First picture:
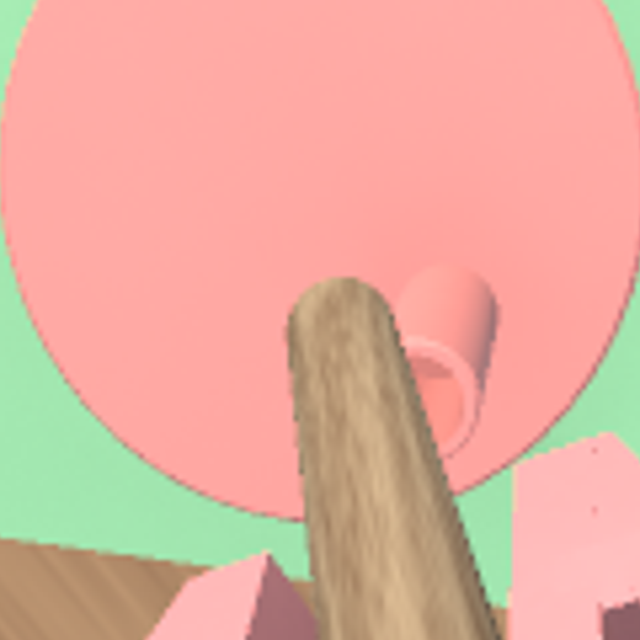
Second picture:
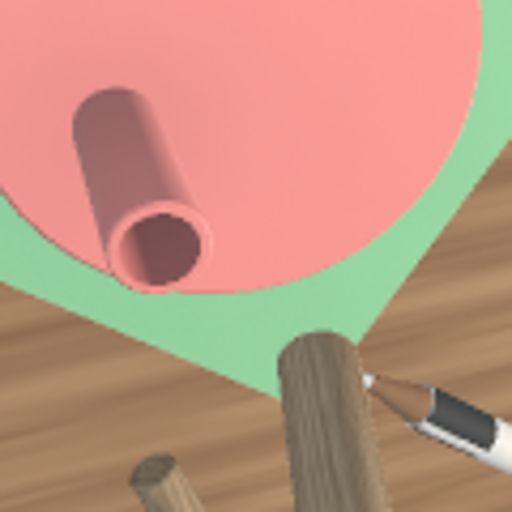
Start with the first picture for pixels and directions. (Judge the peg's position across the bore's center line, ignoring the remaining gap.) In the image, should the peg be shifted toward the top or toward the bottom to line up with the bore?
Toward the bottom

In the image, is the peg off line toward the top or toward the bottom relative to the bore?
Toward the top

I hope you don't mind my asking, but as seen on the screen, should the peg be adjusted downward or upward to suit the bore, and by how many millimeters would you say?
Downward, 11.9 mm

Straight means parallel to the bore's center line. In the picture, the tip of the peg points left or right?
left

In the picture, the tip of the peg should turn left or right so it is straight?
right

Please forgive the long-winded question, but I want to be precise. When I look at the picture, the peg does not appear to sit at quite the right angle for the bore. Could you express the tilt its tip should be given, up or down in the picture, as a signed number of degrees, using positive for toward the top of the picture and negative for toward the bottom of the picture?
-3°

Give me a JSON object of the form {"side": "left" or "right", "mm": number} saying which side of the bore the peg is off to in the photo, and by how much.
{"side": "left", "mm": 4.0}

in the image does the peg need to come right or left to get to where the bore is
right
